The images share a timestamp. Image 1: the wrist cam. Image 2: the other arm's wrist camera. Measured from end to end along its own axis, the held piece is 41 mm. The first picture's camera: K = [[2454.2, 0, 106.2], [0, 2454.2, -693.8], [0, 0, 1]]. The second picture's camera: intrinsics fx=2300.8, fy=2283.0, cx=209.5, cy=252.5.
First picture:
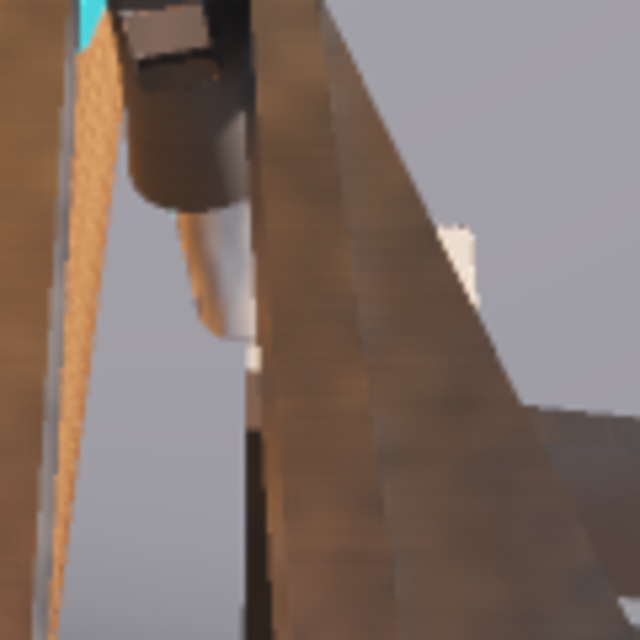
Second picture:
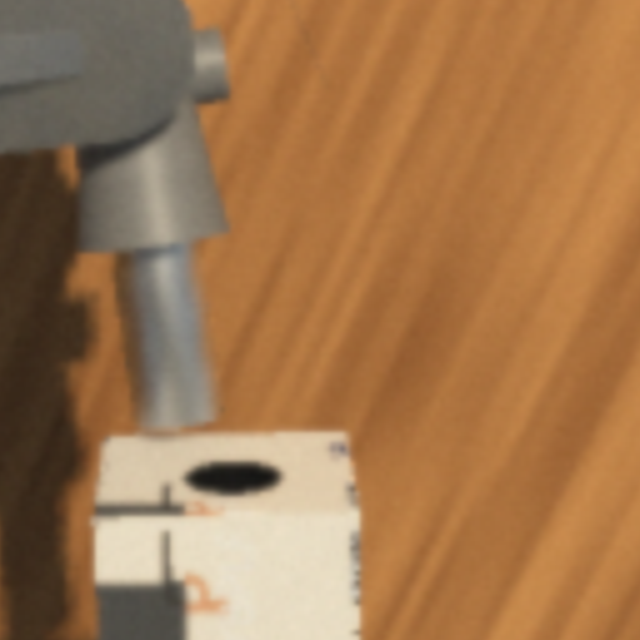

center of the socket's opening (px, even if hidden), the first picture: [378, 291]
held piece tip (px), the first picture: [244, 307]
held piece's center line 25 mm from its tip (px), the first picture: [178, 28]
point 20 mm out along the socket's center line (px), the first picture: [384, 51]
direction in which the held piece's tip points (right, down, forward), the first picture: [0.20, 0.92, 0.34]
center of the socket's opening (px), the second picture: [233, 477]
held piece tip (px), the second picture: [179, 421]
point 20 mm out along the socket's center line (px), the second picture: [228, 209]
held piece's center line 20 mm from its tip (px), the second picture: [142, 162]
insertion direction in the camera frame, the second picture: [0.02, 0.97, 0.26]
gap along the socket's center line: 0.9 mm
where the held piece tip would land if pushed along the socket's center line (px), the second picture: [180, 432]
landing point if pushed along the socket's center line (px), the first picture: [244, 317]

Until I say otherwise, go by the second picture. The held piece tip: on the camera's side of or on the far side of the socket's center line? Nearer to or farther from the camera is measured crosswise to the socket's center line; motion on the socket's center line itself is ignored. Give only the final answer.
far side

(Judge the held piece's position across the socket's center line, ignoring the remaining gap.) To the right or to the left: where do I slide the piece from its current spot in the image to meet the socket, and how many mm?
To the right, 3.9 mm

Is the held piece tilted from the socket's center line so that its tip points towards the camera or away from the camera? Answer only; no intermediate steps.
towards

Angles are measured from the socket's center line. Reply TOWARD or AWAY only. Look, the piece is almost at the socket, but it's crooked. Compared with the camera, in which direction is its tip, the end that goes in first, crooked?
TOWARD

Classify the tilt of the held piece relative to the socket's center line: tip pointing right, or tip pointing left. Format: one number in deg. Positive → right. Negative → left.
7

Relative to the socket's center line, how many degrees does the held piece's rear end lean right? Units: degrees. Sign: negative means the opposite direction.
-7

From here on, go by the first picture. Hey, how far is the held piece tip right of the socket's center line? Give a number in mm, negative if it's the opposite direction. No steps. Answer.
-9.9

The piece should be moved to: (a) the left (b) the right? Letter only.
b
